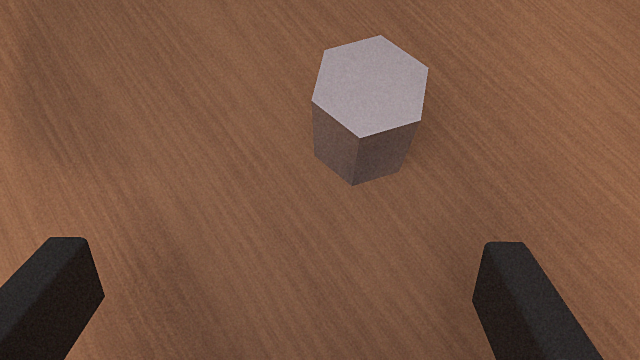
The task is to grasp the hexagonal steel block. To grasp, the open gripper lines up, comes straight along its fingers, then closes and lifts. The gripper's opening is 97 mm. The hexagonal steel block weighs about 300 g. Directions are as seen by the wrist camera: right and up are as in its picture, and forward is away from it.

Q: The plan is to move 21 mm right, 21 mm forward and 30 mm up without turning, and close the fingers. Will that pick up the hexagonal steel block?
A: No.

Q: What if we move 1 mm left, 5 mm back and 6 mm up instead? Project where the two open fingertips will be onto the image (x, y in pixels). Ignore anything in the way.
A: (83, 247) and (479, 252)

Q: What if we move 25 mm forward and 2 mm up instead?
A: (139, 244) and (447, 248)

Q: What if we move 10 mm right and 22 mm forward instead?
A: (167, 253) and (482, 256)
